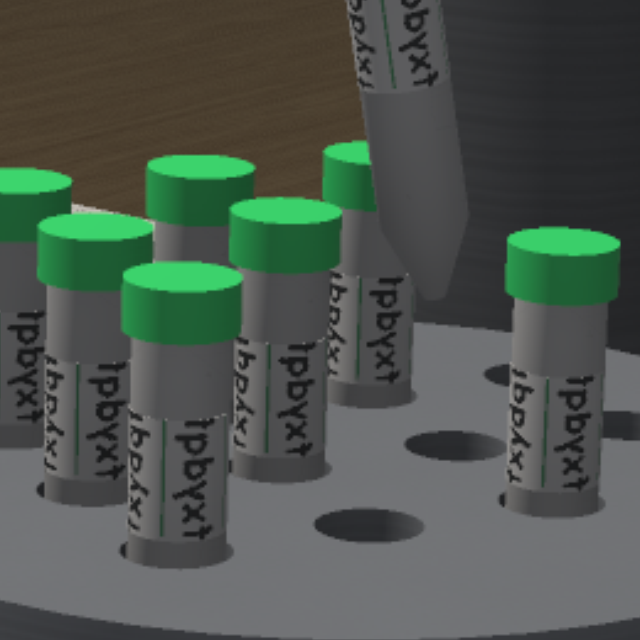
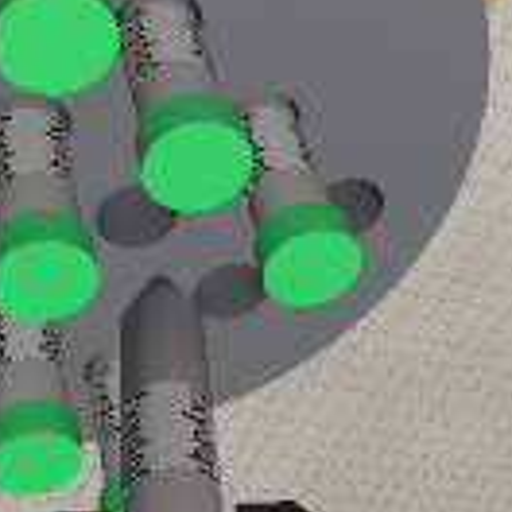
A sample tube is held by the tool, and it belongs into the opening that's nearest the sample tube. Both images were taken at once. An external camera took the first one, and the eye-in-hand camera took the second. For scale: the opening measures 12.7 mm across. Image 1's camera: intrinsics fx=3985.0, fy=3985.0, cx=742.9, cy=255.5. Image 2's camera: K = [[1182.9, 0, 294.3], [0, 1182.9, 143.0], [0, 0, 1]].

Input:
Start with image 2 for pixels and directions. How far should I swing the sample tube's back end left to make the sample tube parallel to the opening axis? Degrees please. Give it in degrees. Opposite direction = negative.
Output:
-5
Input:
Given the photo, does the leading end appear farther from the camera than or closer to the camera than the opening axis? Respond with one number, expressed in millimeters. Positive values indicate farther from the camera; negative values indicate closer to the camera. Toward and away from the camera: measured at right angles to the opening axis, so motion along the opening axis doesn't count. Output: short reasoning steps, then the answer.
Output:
Image 2: leading end at (159, 282), opening at (137, 216)
Image 1: leading end at (434, 296), opening at (456, 445)
Let g be the gap along the axis, d the offset away from image 2's camera, and s the offset to the right in image 2
s ≈ 1.2 mm
In image 2 it looks 9.6 mm out along the axis: 0.66 g + 0.75 d = 9.6
In image 1 it looks 18.1 mm out along the axis: 0.96 g - 0.01 d + 0.29 s = 18.1
Solving: g = 18.5 mm, d = -3.4 mm
=> -3.4
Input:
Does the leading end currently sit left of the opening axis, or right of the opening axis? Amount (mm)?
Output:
right, 1.2 mm
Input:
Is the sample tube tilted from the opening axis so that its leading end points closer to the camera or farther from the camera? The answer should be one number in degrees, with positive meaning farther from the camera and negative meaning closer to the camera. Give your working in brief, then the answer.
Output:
Leading end at (159, 282)
30 mm back along its center line: (168, 430)
If it were straight, that would be at (197, 453)
The difference has a component of 25.8 px closer to the camera
At about 5.32 px/mm, that's 25.8 / 5.32 = 4.8 mm
Its back end leans asin(4.8 / 30) = 9° that way, so its leading end points farther from the camera
=> 9
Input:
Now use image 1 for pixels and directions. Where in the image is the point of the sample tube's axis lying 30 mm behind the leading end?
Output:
(401, 61)
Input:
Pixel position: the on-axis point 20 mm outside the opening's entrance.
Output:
(462, 288)
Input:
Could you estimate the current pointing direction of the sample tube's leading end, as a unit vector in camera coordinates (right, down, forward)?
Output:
[0.10, 0.94, 0.33]
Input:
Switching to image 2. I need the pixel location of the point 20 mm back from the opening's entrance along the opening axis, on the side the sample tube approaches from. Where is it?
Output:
(156, 308)
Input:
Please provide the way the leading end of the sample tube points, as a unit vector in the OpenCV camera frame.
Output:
[-0.13, -0.48, 0.87]
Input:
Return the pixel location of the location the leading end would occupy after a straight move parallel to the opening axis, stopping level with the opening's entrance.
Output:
(141, 198)
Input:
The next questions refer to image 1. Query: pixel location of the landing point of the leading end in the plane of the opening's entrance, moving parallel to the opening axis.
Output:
(428, 441)
